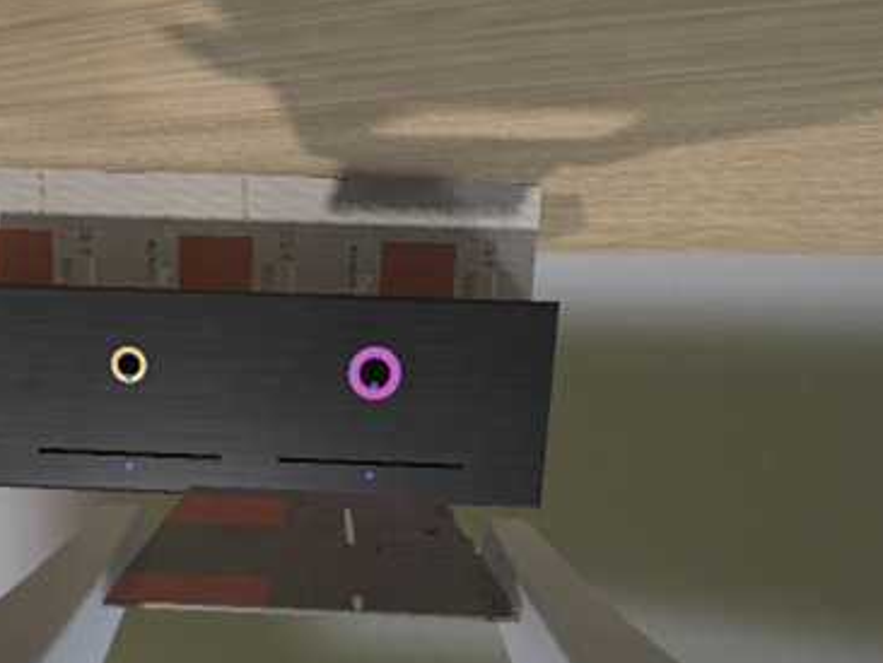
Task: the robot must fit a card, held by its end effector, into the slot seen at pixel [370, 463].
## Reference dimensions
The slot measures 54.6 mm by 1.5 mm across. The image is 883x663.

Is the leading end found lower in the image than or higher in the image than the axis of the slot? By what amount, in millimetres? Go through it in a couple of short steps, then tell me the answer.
Leading end at (315, 492), slot at (370, 463)
Gap along the axis ≈ 81.4 mm
Pushed straight in, it lands at (319, 442)
Its miss has a component of 20.0 px up in the image
Scale that way ≈ 3.37 px/mm
Offset = 20.0 / 3.37 = 5.9 mm
Final answer: Higher, 5.9 mm
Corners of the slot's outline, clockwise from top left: (280, 457), (459, 464), (459, 469), (280, 462)
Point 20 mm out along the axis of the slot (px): (373, 474)
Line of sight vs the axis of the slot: 9 degrees
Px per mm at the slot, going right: 3.4
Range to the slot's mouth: 29.1 cm
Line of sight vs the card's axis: 10 degrees
